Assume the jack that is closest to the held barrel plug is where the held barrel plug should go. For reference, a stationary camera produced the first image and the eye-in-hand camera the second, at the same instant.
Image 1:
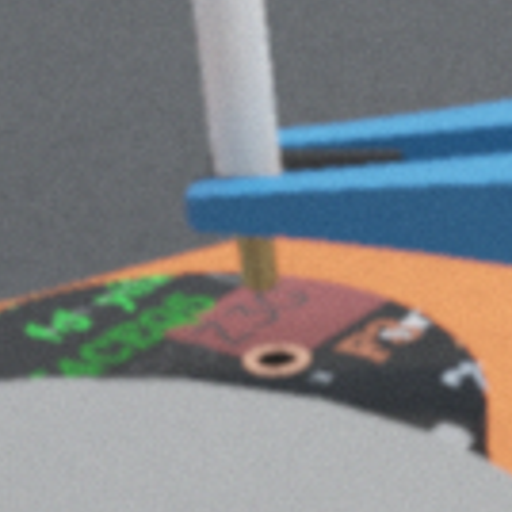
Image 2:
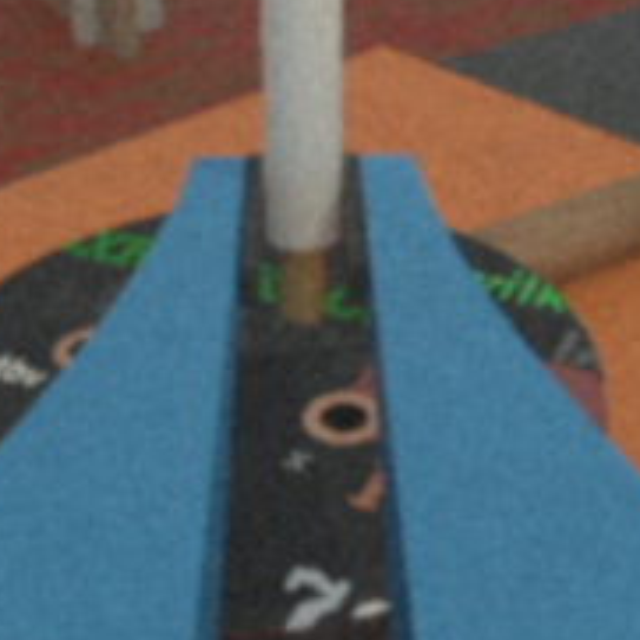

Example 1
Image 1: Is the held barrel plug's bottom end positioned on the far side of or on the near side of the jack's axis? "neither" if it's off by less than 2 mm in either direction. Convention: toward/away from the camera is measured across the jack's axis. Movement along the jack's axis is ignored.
Near side
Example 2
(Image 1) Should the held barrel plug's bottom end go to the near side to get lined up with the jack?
No
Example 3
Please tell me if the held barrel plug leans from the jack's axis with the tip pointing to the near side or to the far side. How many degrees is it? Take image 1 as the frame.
Near side, 2°
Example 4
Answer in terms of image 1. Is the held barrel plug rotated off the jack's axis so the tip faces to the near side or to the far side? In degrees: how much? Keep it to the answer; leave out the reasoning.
Near side, 2°
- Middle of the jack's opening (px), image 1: [276, 359]
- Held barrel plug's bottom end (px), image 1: [261, 286]
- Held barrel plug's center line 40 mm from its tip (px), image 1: [228, 9]
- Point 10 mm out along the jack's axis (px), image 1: [271, 298]
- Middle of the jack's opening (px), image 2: [344, 417]
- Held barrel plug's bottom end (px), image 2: [303, 316]
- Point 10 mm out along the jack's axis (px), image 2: [341, 344]
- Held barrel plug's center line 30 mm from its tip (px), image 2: [301, 79]
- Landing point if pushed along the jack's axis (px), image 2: [307, 417]
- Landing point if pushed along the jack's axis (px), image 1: [269, 372]
